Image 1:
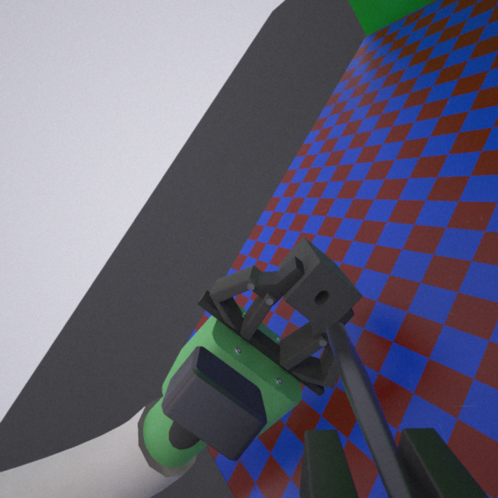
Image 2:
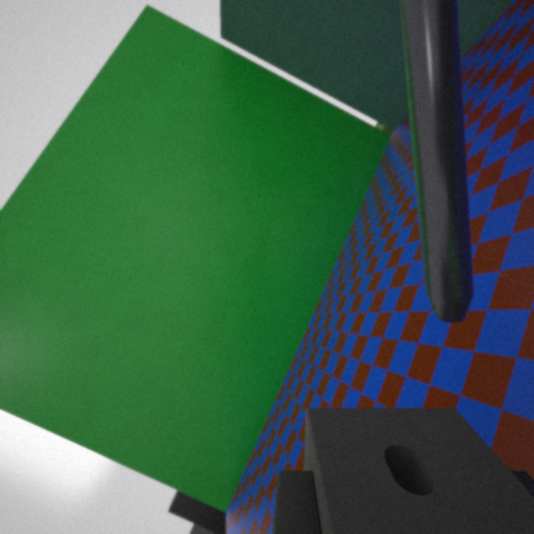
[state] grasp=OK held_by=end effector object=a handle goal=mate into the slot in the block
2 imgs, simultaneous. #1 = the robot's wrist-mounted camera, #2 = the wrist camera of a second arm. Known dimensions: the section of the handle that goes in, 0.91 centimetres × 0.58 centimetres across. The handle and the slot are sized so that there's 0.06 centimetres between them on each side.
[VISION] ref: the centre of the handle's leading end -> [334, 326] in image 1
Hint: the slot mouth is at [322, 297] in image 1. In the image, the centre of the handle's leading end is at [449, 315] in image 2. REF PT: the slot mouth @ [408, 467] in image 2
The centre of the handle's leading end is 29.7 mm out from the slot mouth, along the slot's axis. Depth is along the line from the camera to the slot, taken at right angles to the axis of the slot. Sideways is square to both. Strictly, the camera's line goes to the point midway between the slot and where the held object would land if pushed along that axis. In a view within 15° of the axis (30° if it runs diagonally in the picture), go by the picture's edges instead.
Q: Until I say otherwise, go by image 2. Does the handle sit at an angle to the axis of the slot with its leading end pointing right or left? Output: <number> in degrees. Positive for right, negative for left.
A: +10
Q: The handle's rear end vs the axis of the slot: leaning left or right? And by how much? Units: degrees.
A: left, 10°
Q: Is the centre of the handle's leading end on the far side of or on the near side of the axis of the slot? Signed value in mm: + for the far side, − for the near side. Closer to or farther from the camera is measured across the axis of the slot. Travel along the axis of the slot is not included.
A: -0.4
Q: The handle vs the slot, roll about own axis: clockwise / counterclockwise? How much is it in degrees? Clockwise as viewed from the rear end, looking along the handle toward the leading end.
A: clockwise, 20°
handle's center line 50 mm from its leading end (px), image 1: [355, 380]
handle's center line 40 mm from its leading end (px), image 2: [427, 19]
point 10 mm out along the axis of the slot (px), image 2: [414, 419]
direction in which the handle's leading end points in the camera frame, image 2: [0.17, 0.97, 0.17]
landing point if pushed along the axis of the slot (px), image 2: [425, 477]
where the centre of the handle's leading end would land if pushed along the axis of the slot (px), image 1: [322, 302]
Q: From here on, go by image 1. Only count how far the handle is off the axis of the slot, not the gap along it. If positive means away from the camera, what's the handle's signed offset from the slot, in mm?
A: +2.8 mm
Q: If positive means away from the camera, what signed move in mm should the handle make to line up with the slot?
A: -2.8 mm
